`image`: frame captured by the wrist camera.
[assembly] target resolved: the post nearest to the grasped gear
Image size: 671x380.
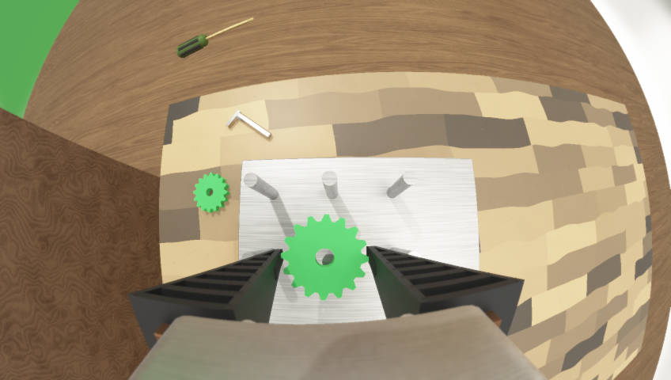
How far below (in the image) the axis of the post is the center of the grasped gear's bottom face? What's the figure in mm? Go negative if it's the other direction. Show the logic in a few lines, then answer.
Leading end at (324, 256), post at (330, 261)
Gap along the axis ≈ 5.6 mm
Pushed straight on, it lands at (325, 255)
Its miss has a component of 6.5 px up in the image
Scale that way ≈ 1.84 px/mm
Offset = 6.5 / 1.84 = 3.5 mm
Answer: -3.5

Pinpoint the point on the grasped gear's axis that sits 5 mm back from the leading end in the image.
(324, 257)

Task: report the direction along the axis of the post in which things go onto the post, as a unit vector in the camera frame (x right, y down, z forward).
[0.02, 0.18, 0.98]

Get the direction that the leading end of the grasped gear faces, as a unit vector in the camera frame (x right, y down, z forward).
[-0.05, 0.16, 0.99]

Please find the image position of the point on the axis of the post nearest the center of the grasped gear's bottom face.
(329, 263)

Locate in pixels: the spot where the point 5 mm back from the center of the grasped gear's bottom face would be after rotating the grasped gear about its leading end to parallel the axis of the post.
(324, 257)
